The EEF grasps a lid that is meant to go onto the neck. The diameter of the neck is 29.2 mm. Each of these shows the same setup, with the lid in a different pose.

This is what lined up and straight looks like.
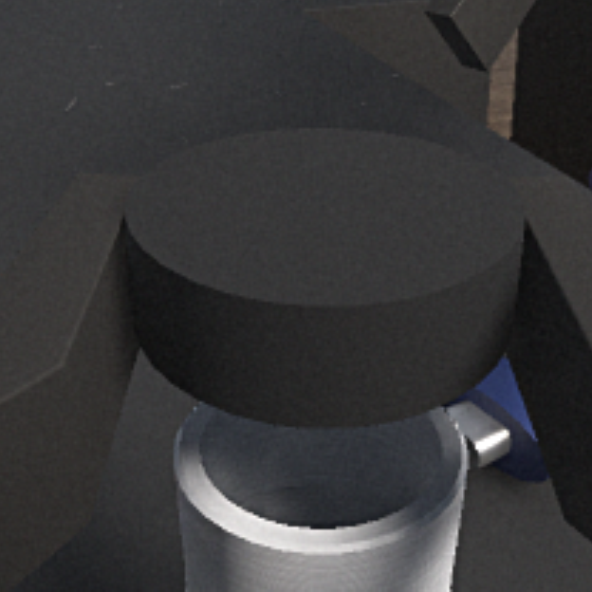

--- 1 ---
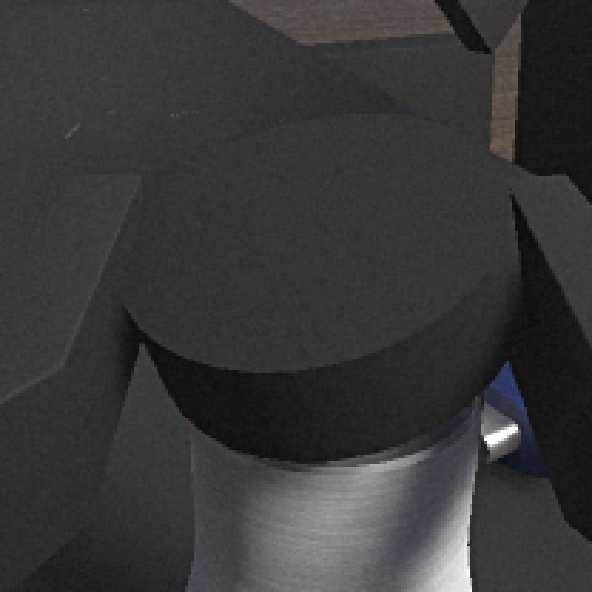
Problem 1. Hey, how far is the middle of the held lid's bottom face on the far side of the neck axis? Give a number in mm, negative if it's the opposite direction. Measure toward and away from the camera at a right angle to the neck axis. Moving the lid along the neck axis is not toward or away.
-2.4
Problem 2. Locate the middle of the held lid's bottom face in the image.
(338, 316)
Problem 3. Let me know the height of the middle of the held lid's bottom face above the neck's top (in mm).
8.7

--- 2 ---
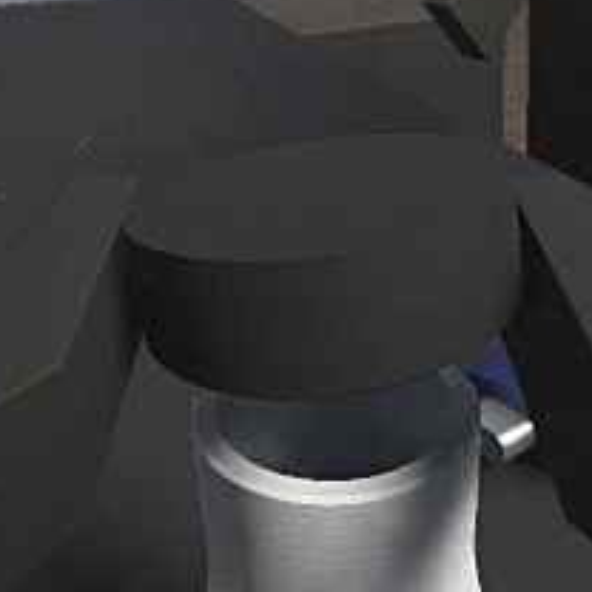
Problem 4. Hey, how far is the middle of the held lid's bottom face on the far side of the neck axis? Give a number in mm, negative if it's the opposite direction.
-3.8
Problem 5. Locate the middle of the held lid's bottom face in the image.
(333, 305)
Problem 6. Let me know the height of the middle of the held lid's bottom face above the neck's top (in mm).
14.3

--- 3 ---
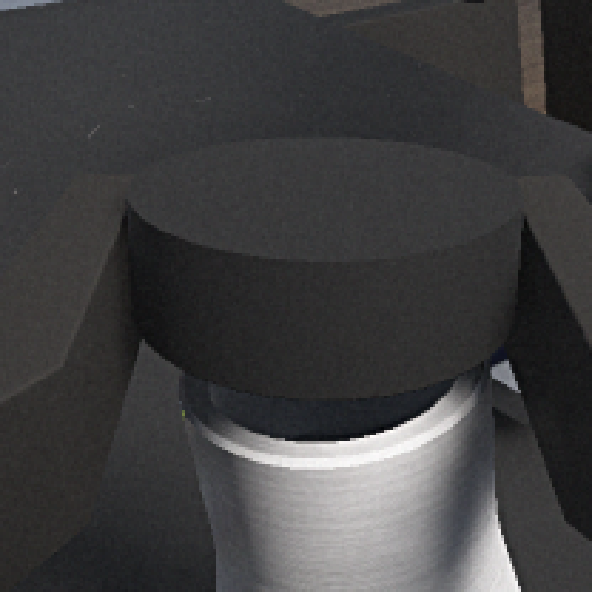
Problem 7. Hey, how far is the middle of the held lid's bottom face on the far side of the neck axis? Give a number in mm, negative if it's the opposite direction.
-0.2
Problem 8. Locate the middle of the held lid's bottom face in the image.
(323, 306)
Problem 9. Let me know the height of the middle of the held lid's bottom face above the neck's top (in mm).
6.5
